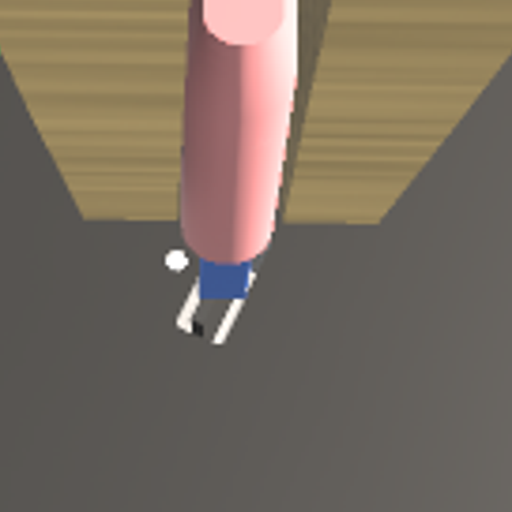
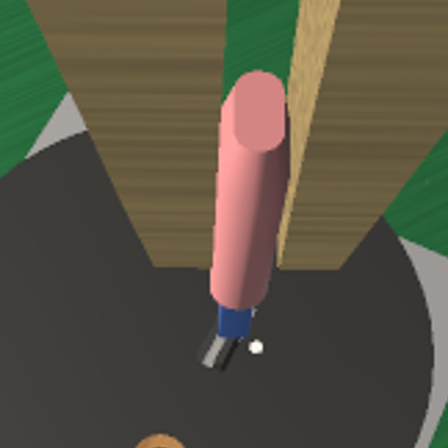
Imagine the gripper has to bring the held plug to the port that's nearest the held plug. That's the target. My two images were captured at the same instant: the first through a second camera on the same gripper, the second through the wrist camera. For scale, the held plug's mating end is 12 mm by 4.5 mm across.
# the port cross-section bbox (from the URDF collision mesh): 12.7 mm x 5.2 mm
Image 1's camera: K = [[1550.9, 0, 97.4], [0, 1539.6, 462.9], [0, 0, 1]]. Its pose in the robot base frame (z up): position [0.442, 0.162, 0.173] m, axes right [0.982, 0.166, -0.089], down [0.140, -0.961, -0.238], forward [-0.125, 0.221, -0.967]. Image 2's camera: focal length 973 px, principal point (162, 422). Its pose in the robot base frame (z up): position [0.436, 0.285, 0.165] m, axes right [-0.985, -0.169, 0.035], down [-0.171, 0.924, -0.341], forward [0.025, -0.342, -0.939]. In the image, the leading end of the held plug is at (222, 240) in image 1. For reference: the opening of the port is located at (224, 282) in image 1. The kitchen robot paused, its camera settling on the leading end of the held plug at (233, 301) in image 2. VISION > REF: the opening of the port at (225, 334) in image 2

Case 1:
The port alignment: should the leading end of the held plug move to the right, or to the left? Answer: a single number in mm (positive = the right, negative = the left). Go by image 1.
0.0

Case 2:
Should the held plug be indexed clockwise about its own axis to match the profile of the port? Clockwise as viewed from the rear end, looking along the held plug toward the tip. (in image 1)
yes

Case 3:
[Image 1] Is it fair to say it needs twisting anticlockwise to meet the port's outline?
No
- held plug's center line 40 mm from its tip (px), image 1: (240, 19)
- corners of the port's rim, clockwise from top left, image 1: (227, 219), (273, 238), (221, 345), (174, 325)
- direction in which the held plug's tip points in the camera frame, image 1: [0.05, 0.25, 0.97]
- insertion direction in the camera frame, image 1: [0.09, 0.24, 0.97]
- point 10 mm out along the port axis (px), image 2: (232, 305)
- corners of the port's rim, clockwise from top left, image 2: (227, 295), (256, 308), (223, 373), (194, 359)
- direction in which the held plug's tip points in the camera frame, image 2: [0.01, 0.33, 0.94]
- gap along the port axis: 11.3 mm
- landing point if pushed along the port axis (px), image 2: (226, 334)
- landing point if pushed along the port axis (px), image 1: (224, 282)
